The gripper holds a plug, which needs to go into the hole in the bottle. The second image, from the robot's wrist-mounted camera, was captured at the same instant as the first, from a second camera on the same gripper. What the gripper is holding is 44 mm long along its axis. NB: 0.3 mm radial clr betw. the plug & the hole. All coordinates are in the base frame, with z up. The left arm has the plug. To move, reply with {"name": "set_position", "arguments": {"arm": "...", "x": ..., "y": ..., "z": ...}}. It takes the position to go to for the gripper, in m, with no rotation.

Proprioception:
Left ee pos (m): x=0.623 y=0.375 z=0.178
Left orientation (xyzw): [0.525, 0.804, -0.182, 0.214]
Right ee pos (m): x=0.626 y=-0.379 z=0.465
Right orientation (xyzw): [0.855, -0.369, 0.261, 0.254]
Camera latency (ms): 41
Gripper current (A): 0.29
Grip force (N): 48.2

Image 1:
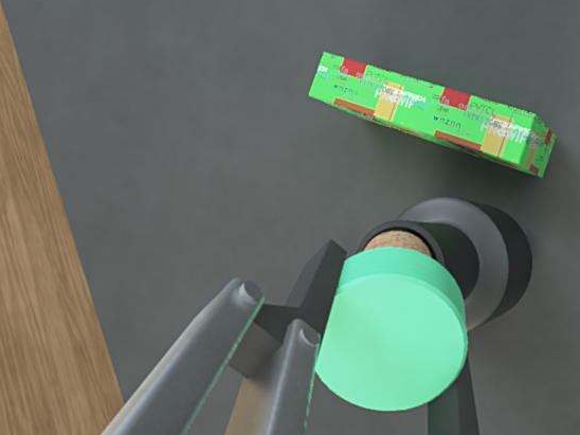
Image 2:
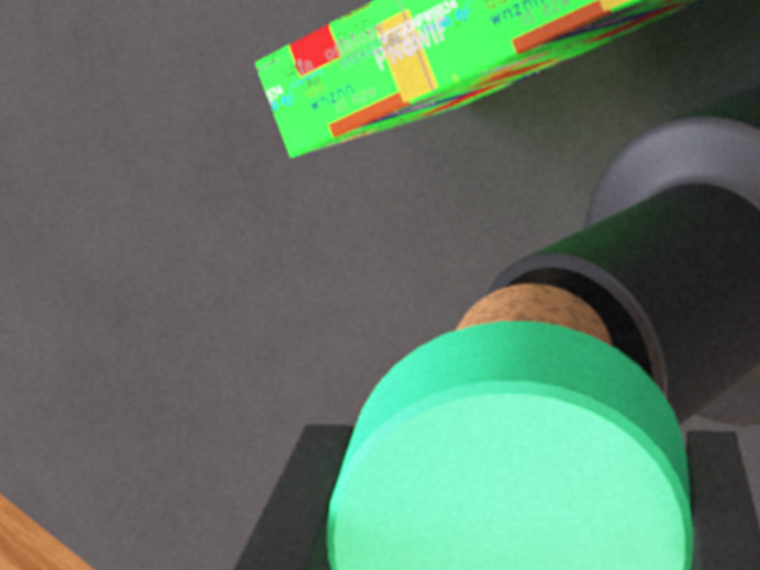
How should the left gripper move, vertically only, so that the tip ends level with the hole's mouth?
{"name": "set_position", "arguments": {"arm": "left", "x": 0.623, "y": 0.375, "z": 0.168}}
